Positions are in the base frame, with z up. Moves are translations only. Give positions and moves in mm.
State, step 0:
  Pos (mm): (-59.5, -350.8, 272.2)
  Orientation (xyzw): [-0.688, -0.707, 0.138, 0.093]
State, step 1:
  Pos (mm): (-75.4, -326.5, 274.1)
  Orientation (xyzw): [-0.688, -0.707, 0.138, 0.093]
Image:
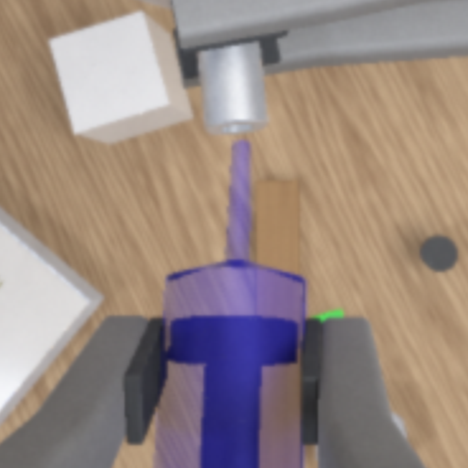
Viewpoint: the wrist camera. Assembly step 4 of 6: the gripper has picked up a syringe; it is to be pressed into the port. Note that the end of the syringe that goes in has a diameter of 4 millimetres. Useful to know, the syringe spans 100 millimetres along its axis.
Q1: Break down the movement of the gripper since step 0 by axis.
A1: (-15.9, 24.3, 1.9)

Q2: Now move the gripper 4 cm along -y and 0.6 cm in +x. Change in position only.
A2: (6.0, -40.0, 0.0)
